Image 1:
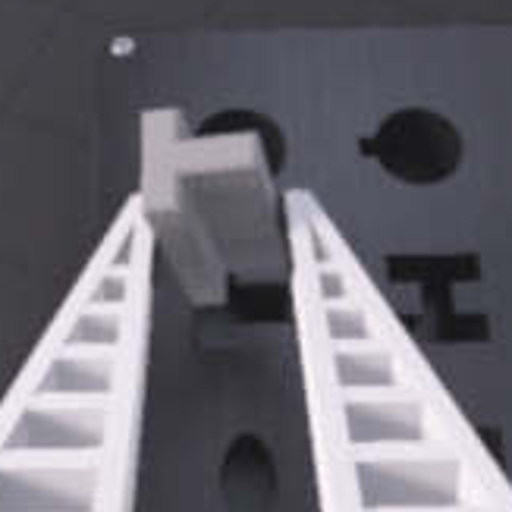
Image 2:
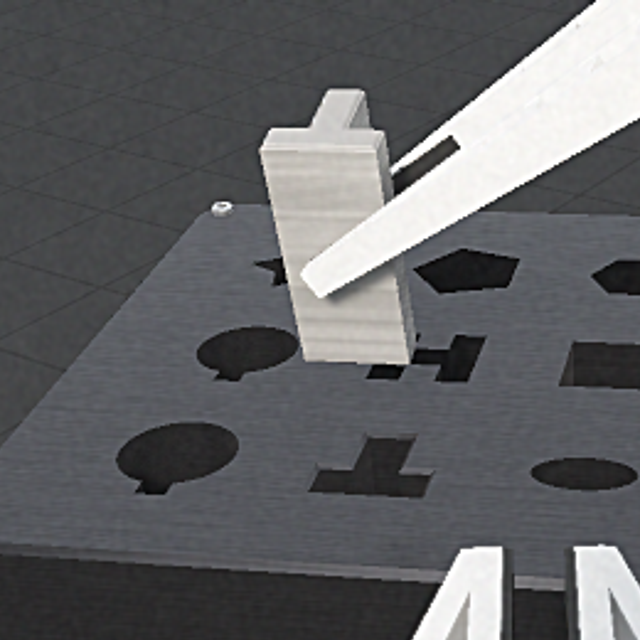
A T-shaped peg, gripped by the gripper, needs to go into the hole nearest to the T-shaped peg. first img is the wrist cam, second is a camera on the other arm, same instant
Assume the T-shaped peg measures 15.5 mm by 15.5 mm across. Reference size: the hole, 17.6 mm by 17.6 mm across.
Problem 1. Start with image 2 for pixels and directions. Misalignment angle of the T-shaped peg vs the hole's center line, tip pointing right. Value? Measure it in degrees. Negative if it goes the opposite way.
3

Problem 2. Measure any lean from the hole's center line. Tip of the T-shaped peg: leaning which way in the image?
Right

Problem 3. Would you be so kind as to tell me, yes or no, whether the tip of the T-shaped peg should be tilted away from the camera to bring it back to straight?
No

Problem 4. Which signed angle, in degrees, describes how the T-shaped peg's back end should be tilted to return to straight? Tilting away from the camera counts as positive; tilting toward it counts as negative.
+9°
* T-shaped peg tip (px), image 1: x=242, y=259
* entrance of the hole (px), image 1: x=243, y=301
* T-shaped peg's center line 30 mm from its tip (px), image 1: x=206, y=170
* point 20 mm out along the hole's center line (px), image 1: x=244, y=257
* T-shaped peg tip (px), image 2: x=369, y=333
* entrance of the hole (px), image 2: x=377, y=462
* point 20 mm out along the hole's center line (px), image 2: x=364, y=346
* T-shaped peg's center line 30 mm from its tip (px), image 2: x=337, y=149
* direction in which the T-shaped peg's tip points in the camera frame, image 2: [0.06, 0.70, 0.71]
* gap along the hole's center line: 22.3 mm
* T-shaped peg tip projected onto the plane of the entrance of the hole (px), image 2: x=384, y=464
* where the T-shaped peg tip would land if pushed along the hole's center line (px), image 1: x=240, y=308

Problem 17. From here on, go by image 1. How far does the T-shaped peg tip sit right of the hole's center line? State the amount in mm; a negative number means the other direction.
-0.4

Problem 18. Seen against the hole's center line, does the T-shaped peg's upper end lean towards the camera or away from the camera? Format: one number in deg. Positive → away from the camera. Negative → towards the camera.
0
